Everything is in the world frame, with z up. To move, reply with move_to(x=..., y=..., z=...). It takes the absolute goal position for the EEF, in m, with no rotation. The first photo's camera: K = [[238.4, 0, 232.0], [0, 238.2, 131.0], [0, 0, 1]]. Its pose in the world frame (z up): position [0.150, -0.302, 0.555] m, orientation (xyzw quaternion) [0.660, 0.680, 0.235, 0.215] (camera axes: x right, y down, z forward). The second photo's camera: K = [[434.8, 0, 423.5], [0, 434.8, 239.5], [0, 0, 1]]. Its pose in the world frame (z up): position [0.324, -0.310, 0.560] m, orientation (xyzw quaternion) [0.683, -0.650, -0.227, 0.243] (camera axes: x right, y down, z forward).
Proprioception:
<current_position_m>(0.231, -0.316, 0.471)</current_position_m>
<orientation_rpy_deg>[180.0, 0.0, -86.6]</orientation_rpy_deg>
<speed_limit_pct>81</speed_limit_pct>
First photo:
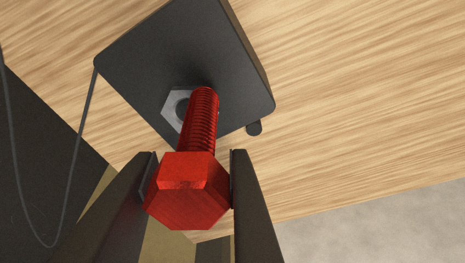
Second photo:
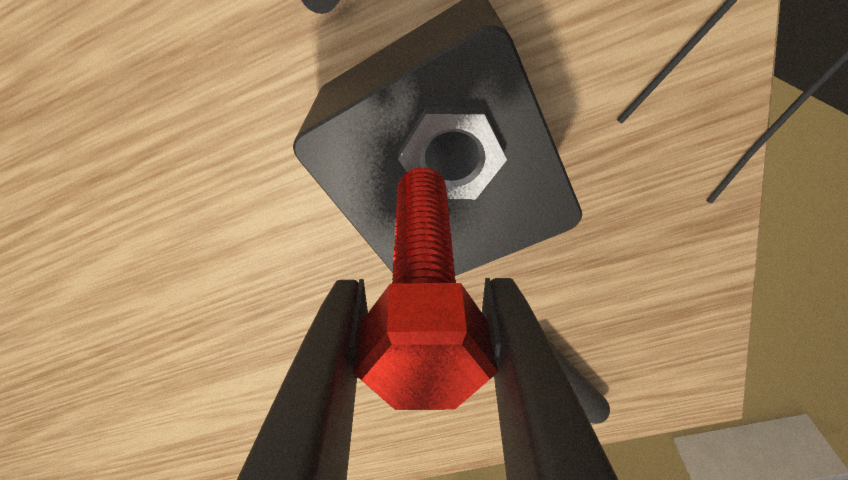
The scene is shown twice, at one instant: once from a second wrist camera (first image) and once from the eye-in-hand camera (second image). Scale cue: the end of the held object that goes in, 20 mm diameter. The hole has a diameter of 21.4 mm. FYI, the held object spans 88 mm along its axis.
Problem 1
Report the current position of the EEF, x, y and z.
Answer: (0.231, -0.316, 0.471)
